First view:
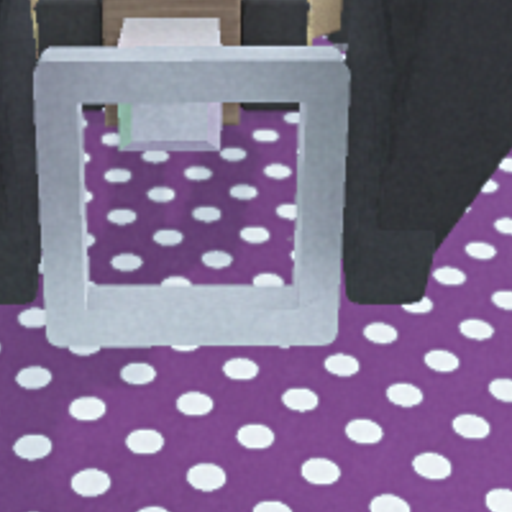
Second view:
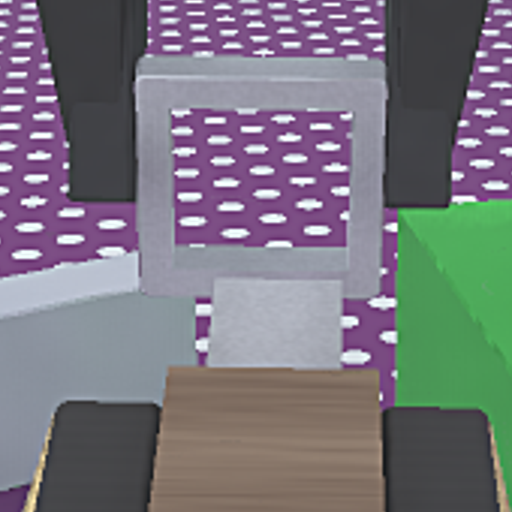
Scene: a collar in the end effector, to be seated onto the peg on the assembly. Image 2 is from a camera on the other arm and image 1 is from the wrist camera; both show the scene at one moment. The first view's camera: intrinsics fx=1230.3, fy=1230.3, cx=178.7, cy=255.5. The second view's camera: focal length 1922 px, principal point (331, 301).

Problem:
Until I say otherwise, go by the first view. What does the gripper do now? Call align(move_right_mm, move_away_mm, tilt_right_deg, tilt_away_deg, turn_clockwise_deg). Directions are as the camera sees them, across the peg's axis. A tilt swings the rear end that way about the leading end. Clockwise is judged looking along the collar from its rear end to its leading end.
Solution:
align(-2.6, -0.2, -1, 0, 0)
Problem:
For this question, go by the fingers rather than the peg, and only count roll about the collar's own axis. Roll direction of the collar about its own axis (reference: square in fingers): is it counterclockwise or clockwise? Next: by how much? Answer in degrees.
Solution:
0.0°
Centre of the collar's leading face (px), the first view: (190, 189)
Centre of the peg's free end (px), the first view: (169, 105)
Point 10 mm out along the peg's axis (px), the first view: (167, 129)
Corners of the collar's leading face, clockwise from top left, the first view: (38, 46), (342, 44), (329, 319), (52, 320)
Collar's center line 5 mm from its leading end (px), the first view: (191, 206)
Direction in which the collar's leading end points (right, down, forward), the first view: [0.00, -0.39, 0.92]
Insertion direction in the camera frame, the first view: [0.01, -0.39, 0.92]
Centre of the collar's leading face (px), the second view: (260, 192)
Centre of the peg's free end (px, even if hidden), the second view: (277, 324)
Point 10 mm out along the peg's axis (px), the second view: (279, 275)
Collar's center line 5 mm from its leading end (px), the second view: (261, 172)
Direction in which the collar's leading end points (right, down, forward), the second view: [0.01, 0.51, -0.86]
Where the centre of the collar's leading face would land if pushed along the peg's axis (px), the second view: (252, 325)
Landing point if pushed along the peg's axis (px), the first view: (190, 107)
